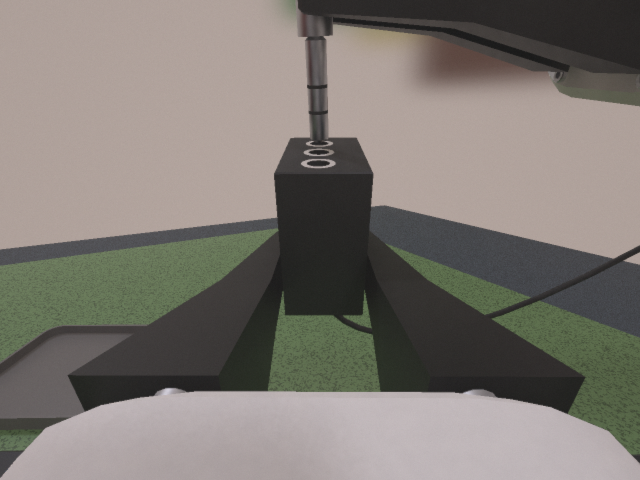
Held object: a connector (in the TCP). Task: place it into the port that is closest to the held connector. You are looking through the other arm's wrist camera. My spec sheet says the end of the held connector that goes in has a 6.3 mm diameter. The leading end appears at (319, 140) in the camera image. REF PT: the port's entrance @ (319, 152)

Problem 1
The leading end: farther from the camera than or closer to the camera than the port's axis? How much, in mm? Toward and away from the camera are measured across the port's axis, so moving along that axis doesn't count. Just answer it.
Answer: Farther, 4.1 mm

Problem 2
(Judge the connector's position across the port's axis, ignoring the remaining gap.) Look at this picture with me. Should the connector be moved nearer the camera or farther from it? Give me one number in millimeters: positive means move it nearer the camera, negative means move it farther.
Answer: +4.1 mm

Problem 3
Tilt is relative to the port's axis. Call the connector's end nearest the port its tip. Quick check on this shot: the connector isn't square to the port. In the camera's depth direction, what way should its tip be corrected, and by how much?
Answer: Toward the camera, 4.4°

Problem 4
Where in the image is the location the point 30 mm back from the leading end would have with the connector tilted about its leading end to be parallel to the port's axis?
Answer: (318, 36)

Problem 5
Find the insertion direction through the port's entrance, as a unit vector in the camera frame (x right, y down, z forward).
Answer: [0.01, 0.87, 0.49]

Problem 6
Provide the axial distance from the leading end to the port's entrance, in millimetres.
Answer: 3.0 mm

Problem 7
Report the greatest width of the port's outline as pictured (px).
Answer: 21 px

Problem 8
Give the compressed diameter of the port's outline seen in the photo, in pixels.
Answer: 5 px

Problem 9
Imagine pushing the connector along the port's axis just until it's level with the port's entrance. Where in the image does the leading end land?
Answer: (319, 149)

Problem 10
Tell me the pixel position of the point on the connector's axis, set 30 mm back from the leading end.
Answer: (315, 36)

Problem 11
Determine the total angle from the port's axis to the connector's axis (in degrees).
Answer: 4.7°
